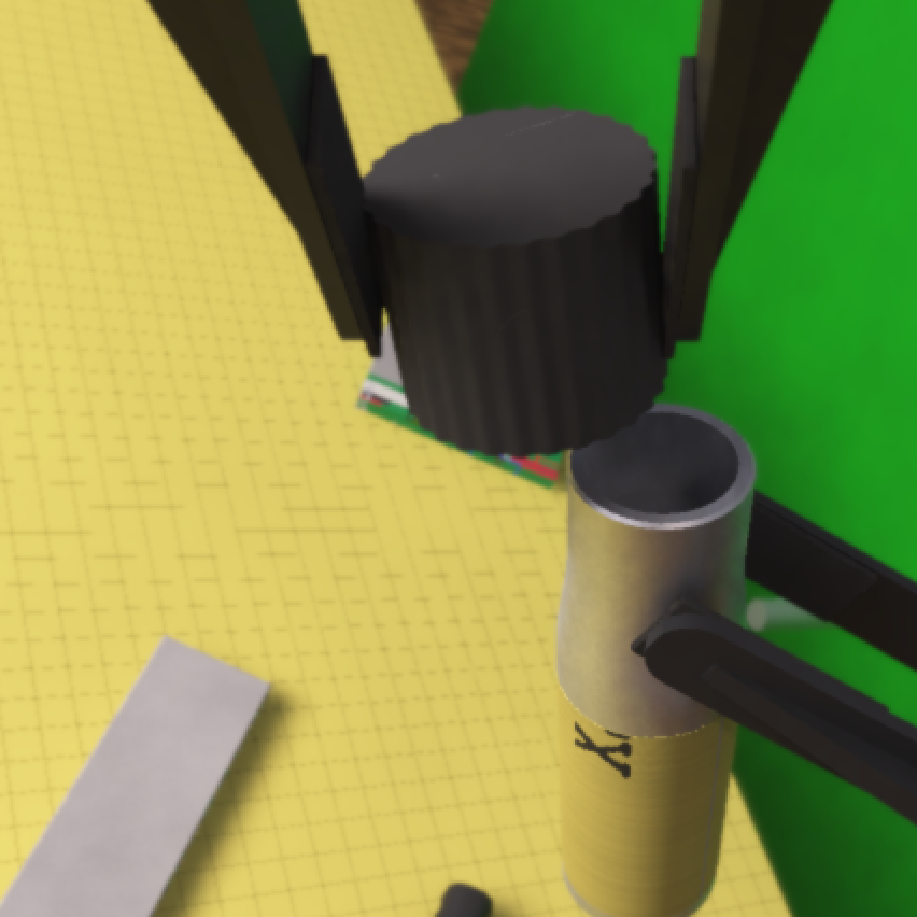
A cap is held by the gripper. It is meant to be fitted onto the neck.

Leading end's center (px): [536, 376]
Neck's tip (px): [661, 460]
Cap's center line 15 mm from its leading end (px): [519, 252]
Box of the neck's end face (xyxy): [570, 403, 751, 523]
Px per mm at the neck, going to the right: 8.5
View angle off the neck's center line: 49°
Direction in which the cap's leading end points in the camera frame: [0.08, 0.70, 0.71]
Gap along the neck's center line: 12.1 mm
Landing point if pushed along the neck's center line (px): [539, 460]
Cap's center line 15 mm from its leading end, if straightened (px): [531, 256]
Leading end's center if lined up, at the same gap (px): [665, 376]

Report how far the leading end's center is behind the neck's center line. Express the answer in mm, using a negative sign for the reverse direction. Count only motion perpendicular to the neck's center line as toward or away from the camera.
-0.1

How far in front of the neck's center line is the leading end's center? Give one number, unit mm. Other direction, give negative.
0.1

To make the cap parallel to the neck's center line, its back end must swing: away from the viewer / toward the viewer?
Toward

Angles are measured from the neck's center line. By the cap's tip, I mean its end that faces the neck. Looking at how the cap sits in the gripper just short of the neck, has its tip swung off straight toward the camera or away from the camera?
Its tip has swung 3° toward the camera.

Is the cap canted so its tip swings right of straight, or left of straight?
Right

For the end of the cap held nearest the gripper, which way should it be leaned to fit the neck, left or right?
right
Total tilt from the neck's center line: 6°
